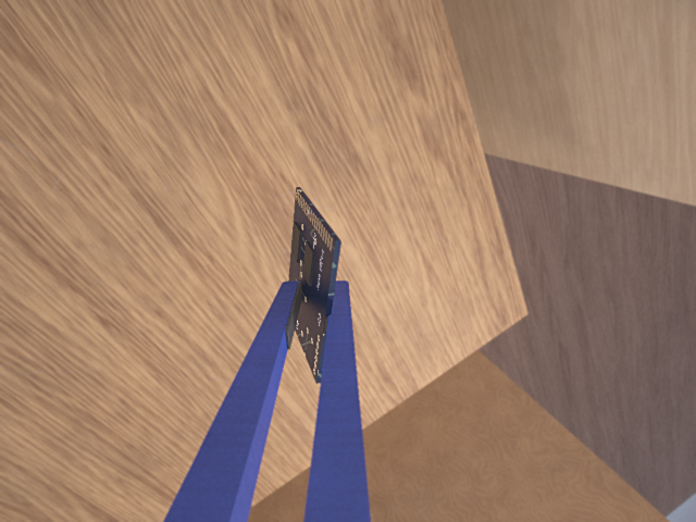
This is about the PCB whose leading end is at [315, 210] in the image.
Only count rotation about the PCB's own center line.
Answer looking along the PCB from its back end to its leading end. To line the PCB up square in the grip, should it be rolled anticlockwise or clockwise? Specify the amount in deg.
21.8 deg anticlockwise

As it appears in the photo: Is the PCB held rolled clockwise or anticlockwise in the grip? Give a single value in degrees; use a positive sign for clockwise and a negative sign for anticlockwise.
-21.8

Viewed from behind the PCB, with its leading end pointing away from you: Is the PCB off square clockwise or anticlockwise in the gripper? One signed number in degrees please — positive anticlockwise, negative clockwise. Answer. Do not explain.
-21.8

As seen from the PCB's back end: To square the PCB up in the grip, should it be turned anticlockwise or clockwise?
anticlockwise
